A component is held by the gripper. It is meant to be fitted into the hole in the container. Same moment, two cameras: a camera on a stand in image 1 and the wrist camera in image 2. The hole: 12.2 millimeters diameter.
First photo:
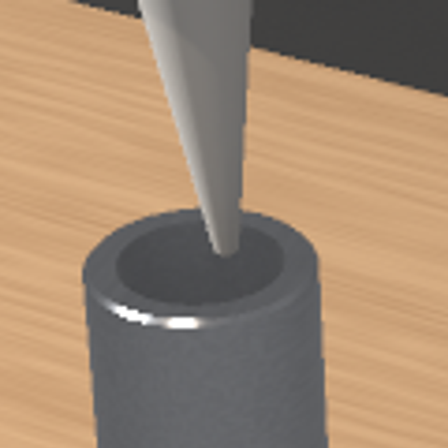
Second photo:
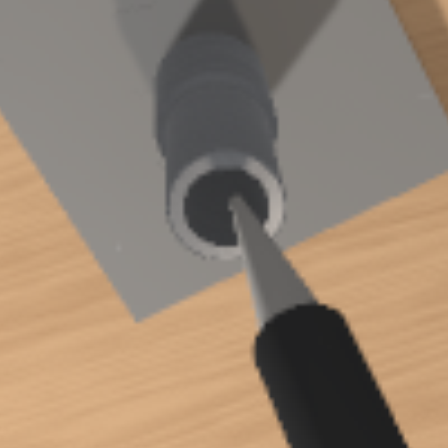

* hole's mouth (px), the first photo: (200, 262)
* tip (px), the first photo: (226, 246)
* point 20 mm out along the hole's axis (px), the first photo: (183, 5)
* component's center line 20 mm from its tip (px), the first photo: (200, 38)
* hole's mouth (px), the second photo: (226, 207)
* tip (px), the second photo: (236, 201)
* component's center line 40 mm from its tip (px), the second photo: (322, 390)
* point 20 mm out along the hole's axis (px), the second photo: (234, 266)
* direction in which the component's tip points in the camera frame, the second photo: [-0.20, -0.71, 0.68]
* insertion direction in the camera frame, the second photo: [0.01, -0.57, 0.82]
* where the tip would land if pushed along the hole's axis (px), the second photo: (235, 197)
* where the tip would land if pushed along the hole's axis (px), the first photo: (227, 262)

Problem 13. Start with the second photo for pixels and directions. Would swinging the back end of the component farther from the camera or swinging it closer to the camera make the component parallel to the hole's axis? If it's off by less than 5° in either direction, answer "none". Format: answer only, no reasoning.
closer

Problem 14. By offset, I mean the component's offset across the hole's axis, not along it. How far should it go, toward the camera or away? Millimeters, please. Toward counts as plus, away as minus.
-1.3 mm

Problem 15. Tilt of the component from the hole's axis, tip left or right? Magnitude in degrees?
left, 10.1°

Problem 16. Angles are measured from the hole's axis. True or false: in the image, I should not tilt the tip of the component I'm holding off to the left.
True

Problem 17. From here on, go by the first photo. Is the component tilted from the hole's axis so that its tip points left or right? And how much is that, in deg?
right, 2.5°
